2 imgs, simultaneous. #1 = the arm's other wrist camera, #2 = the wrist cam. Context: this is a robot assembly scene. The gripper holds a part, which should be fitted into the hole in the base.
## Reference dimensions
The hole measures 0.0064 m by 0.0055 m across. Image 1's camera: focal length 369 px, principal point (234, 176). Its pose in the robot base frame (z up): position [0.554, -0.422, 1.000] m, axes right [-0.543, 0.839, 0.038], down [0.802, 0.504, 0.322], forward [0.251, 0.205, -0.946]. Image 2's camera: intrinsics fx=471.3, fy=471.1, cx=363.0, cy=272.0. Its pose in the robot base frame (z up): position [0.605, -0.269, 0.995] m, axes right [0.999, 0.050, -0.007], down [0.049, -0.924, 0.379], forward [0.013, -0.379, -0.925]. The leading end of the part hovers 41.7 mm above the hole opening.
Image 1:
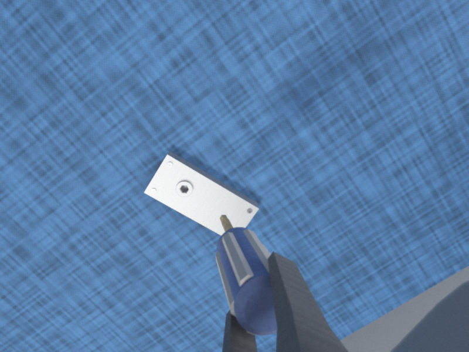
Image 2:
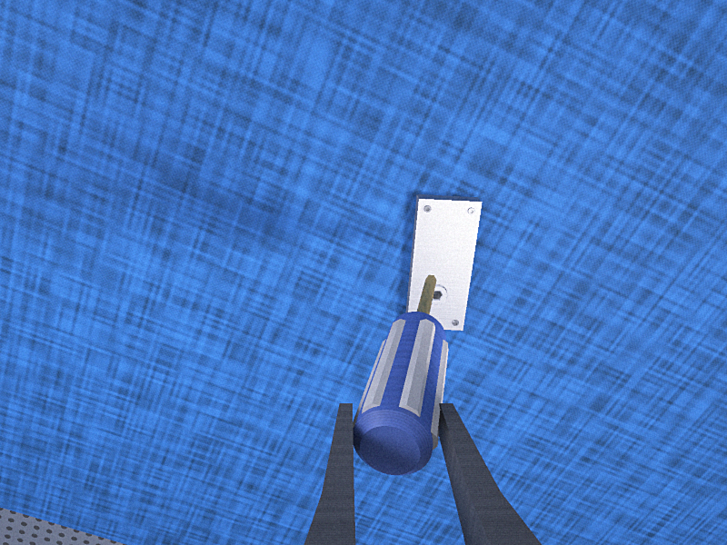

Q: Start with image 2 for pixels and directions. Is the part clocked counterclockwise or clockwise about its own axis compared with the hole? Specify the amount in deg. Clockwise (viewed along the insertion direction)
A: Unclear from this view: probably between 16.0° clockwise and 12.0° counterclockwise. I'd look again from closer, or from another side.

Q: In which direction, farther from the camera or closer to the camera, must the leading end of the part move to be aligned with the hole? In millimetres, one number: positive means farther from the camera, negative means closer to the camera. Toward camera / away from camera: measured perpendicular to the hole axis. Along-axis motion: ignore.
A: 31

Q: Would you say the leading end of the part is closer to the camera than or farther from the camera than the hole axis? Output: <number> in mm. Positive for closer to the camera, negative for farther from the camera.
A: 31

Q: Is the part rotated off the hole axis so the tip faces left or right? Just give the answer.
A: right

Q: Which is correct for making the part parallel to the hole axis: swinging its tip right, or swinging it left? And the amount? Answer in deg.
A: 11.5° left

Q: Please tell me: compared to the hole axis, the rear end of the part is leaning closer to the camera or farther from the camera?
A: closer

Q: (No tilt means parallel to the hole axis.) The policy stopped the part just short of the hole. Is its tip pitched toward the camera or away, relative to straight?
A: Its tip is pitched away from the camera.
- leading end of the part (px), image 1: (223, 218)
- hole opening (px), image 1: (184, 189)
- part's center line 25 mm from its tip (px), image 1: (228, 228)
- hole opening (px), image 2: (436, 295)
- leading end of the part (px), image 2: (431, 279)
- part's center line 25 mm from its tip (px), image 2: (426, 299)
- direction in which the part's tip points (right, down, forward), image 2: [0.22, -0.36, 0.91]
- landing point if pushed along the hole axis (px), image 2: (422, 251)
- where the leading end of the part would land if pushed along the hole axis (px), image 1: (223, 195)

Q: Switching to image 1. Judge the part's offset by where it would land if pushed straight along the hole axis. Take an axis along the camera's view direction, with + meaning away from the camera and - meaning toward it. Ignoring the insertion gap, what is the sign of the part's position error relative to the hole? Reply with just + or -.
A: +

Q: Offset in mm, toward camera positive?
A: -1 mm
